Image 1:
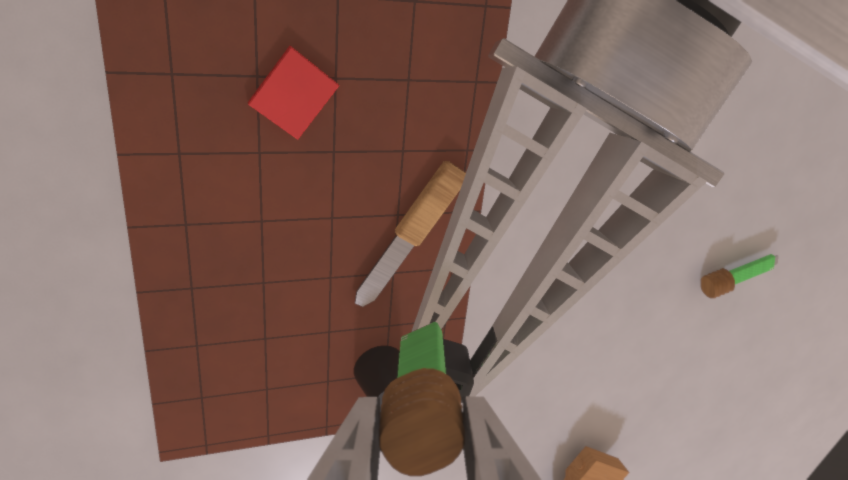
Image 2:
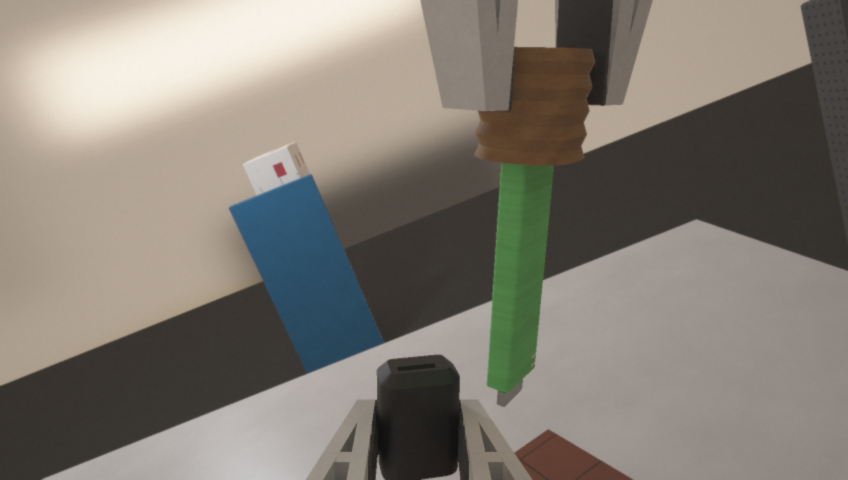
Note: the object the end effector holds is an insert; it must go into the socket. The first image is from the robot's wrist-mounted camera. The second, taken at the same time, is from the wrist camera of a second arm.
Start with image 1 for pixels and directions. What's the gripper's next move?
Roll the insert 44° clockwise, as seen from its tail end. Shift the insert 8.6 mm right and 21.5 mm farther from the camera. Then slide it straight in.
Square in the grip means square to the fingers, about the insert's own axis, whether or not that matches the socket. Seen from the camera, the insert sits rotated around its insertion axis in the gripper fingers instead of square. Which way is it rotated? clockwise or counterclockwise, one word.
counterclockwise
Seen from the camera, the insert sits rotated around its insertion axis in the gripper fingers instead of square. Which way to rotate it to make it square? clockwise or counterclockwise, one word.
clockwise
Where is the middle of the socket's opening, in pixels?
(450, 384)
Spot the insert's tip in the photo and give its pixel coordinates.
(421, 329)
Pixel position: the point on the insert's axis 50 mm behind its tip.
(421, 402)
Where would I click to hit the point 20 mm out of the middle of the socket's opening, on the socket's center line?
(453, 415)
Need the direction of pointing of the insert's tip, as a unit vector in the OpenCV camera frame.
[0.01, -0.24, 0.97]
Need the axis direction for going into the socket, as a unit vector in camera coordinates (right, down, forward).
[0.01, -0.27, 0.96]
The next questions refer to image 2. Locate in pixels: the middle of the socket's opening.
(416, 367)
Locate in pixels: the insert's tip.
(509, 397)
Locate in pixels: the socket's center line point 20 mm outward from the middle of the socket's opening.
(417, 284)
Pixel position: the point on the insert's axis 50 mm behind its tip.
(529, 154)
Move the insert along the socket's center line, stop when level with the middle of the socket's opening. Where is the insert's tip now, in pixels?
(509, 398)
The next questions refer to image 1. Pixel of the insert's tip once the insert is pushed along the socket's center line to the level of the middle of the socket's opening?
(421, 329)
